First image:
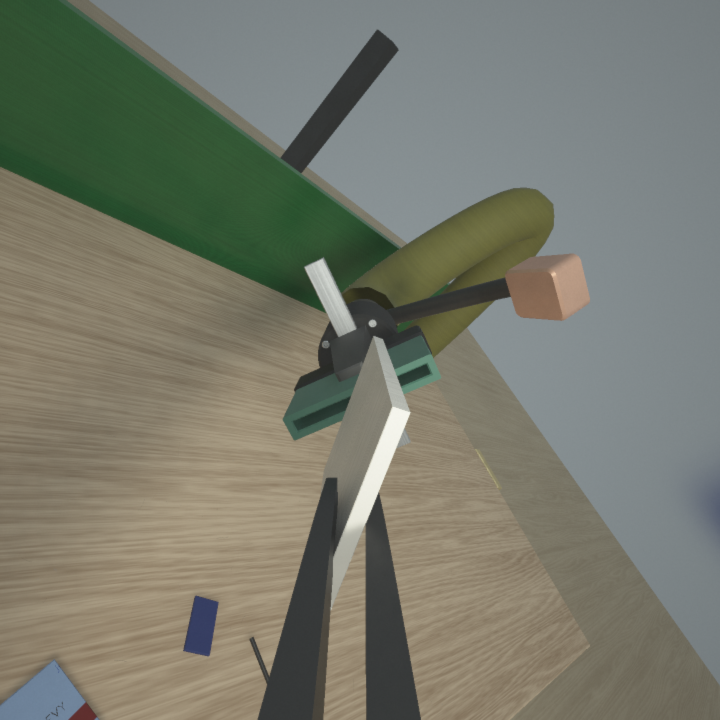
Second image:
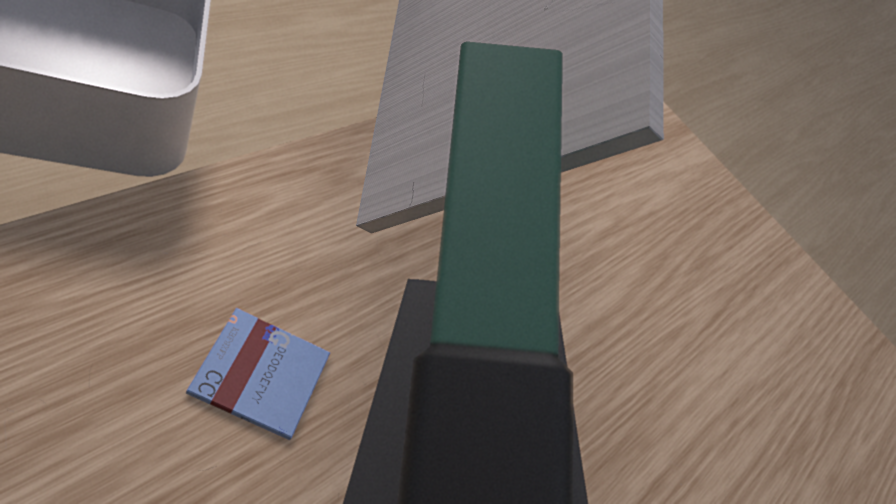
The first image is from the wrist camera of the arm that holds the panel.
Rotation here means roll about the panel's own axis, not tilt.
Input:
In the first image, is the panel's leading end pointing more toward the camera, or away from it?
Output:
Away
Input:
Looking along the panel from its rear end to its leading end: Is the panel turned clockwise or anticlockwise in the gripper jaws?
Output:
Clockwise
